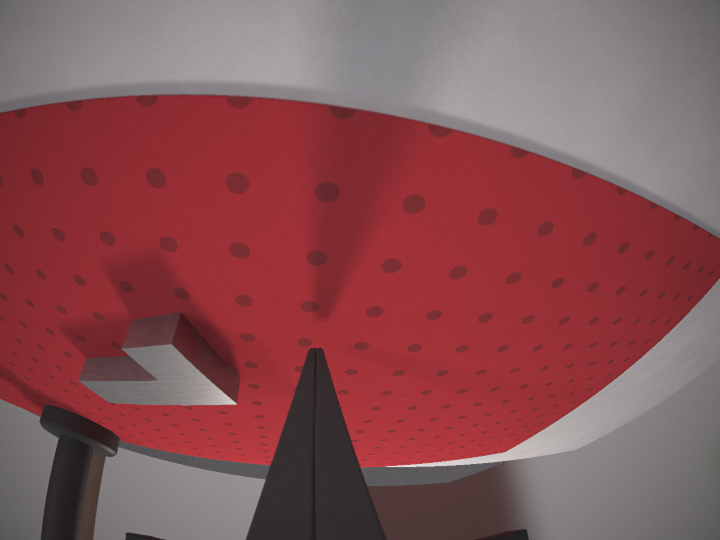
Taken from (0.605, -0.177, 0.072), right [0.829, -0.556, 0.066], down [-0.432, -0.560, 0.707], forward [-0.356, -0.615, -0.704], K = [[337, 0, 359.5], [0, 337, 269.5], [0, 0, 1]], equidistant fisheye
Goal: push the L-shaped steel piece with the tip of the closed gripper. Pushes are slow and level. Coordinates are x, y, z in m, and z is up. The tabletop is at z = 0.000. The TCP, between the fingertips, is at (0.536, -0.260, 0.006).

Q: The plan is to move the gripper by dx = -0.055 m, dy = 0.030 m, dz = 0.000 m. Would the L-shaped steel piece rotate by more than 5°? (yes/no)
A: yes

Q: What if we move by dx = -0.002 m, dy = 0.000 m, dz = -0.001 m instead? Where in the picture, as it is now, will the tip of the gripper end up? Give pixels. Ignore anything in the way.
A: (312, 350)

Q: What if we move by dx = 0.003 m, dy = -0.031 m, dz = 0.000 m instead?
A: (367, 377)

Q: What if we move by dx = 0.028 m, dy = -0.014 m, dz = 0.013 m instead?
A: (407, 371)
